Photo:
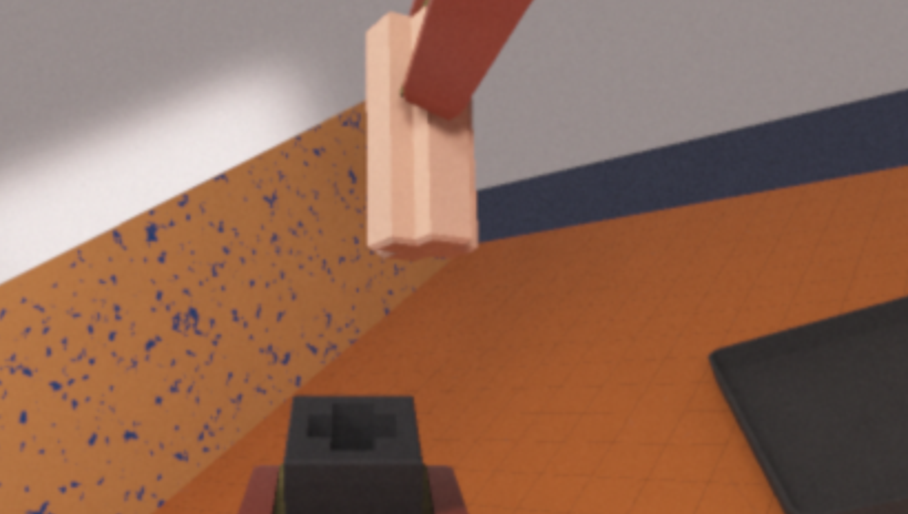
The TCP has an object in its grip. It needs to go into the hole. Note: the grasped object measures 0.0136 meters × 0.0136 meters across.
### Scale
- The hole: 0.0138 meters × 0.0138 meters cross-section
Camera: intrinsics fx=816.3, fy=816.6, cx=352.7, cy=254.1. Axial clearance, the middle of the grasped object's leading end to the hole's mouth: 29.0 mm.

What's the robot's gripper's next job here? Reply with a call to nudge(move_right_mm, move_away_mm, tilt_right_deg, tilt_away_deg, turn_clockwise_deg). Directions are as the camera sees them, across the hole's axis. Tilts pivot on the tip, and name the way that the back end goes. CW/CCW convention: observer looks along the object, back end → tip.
nudge(-9.6, 3.3, 1, -31, 28)
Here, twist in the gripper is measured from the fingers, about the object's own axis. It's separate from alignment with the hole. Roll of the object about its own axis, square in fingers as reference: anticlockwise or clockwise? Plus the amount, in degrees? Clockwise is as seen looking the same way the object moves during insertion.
28 degrees anticlockwise
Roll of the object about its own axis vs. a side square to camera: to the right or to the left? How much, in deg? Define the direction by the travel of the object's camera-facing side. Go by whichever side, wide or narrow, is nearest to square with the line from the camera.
33 degrees right
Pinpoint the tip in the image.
(423, 251)
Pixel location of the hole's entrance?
(353, 425)
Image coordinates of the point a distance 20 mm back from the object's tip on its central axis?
(420, 112)
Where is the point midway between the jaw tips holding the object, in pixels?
(418, 96)
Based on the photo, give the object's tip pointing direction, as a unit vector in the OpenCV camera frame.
[0.00, 0.98, -0.22]
